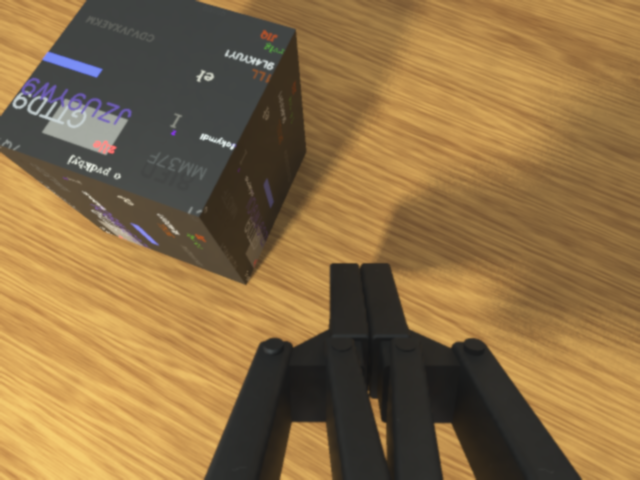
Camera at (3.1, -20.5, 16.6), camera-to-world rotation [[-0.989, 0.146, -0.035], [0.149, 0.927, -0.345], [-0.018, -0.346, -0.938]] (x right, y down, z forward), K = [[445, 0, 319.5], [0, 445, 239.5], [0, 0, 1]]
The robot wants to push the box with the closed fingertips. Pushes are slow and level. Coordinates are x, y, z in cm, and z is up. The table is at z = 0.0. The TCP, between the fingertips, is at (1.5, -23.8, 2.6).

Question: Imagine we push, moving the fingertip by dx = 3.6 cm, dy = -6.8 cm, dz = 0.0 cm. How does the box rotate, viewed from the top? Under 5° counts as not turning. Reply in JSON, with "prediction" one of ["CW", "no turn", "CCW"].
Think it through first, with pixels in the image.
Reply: The push goes from (359, 289) to (230, 127).
In the image, it goes mostly up.
The center of mass is at (183, 146). Projected to the push's height, it's at (189, 157).
The push's line passes right of the center of mass.
Pushing up, right of the center of mass, turns it counterclockwise.
Answer: {"prediction": "CCW"}
